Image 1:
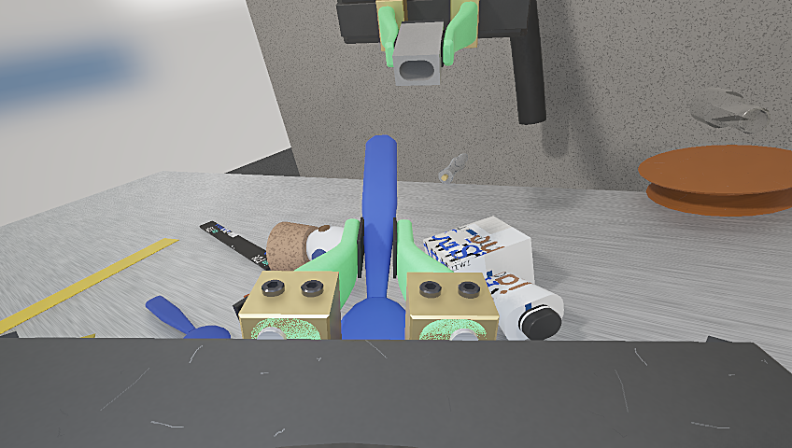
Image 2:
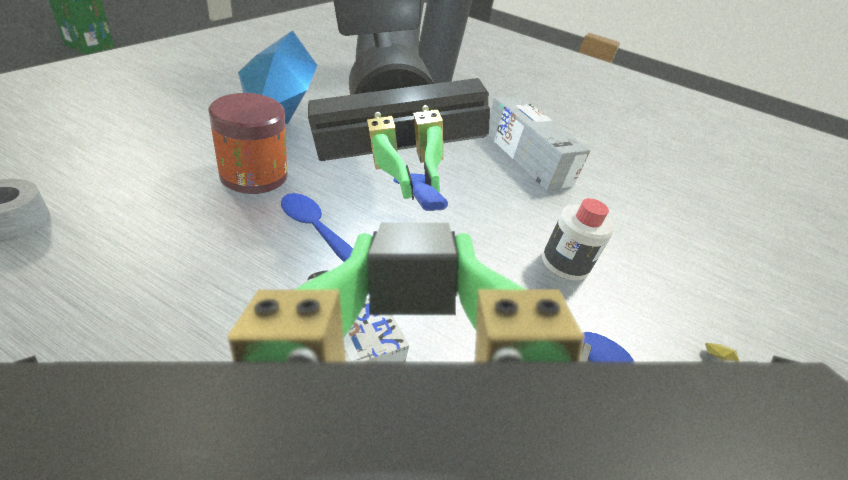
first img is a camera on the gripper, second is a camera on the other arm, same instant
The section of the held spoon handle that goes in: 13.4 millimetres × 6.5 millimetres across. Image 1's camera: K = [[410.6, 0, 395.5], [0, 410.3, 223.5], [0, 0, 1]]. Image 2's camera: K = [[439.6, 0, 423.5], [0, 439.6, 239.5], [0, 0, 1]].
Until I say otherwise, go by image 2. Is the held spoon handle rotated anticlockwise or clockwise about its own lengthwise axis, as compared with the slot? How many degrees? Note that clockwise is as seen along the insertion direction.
clockwise, 2°
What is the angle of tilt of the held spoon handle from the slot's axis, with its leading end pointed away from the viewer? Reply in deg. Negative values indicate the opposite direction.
0
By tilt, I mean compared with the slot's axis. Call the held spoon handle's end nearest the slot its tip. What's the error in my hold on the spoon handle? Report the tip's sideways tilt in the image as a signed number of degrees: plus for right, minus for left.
8°
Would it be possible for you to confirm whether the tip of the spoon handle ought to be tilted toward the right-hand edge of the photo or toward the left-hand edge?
It ought to be tilted toward the left-hand edge.
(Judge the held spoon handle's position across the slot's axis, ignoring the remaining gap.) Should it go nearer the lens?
No
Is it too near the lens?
Yes
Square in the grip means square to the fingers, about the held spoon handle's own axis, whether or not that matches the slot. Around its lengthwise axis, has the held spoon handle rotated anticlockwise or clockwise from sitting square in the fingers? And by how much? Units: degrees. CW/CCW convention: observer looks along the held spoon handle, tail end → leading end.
anticlockwise, 5°
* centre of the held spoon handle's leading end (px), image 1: (381, 138)
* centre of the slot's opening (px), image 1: (416, 70)
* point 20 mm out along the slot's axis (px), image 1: (412, 92)
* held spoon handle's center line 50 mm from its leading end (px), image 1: (378, 228)
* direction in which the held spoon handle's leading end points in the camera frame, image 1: [0.00, -0.77, 0.63]
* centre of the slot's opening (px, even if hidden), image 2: (415, 245)
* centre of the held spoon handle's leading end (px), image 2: (436, 205)
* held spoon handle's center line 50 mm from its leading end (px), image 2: (422, 190)
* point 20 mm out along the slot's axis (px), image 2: (416, 231)
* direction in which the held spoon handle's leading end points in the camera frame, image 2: [0.14, 0.26, -0.96]
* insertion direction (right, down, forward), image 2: [0.00, 0.28, -0.96]
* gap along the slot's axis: 59 mm
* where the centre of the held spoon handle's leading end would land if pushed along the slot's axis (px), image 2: (440, 239)
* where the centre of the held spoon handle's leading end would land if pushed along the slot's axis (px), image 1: (399, 66)
